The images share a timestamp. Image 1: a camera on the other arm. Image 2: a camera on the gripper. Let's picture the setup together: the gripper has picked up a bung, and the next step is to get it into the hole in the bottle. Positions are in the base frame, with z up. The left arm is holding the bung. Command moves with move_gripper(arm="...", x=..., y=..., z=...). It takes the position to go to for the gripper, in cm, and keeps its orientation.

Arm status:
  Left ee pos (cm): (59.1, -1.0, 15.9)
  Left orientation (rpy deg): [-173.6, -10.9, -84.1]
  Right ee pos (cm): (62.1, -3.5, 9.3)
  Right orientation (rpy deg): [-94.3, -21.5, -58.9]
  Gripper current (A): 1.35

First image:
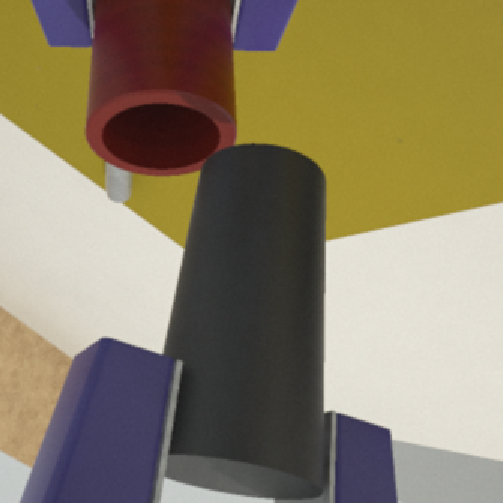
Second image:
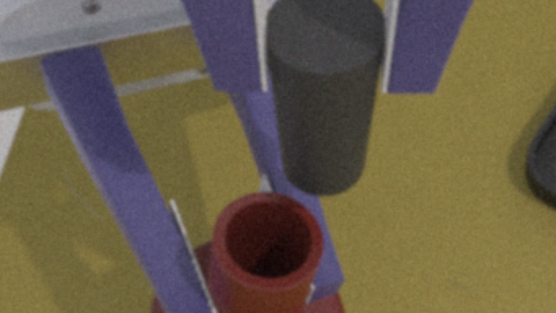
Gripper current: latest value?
1.35 A
